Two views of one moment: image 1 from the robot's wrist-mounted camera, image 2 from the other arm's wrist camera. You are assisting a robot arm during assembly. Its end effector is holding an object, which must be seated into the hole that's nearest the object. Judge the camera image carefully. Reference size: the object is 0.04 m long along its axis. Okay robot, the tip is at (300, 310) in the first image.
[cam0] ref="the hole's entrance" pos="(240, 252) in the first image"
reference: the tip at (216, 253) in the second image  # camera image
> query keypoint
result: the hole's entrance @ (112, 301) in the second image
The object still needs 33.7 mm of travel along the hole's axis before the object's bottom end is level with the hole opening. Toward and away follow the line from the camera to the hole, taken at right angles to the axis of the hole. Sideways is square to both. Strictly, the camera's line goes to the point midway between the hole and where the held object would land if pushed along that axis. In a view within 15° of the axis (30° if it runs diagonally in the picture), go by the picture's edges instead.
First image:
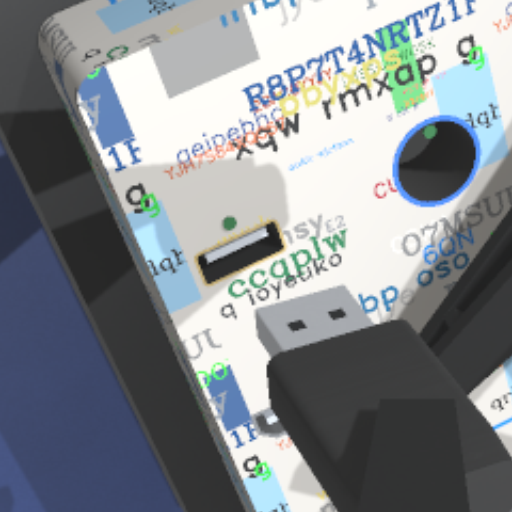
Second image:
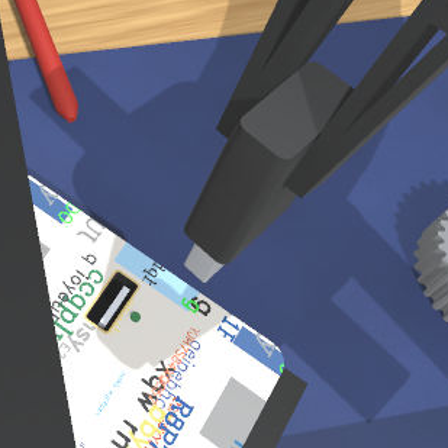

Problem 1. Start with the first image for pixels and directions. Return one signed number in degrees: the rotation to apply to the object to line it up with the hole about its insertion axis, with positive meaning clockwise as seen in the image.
-12
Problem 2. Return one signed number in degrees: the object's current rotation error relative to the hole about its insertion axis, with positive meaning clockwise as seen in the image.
12
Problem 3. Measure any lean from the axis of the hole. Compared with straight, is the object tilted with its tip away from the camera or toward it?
It's tilted with its tip toward the camera.
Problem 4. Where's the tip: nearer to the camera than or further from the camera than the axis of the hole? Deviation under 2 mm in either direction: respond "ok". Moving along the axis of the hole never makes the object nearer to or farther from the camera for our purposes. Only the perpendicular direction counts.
nearer
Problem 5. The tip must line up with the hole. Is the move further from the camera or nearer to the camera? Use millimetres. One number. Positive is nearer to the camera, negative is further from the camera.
-10
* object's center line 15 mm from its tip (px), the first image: (348, 377)
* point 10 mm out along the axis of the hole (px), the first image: (264, 284)
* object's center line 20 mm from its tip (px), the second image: (253, 189)
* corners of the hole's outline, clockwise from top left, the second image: (117, 270), (138, 285), (106, 332), (85, 317)
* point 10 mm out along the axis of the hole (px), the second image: (125, 280)
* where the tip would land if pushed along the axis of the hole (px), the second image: (157, 329)
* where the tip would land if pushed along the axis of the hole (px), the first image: (213, 196)
